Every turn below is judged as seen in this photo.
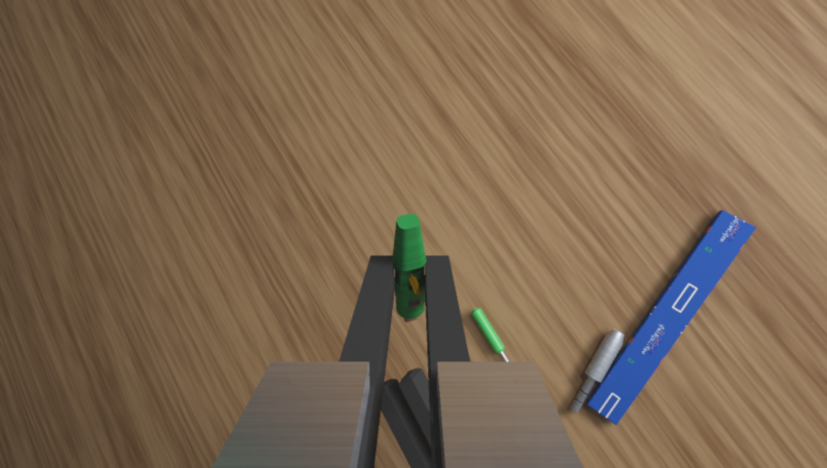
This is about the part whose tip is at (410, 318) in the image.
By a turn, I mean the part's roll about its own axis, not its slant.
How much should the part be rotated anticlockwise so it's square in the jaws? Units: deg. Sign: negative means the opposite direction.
-18
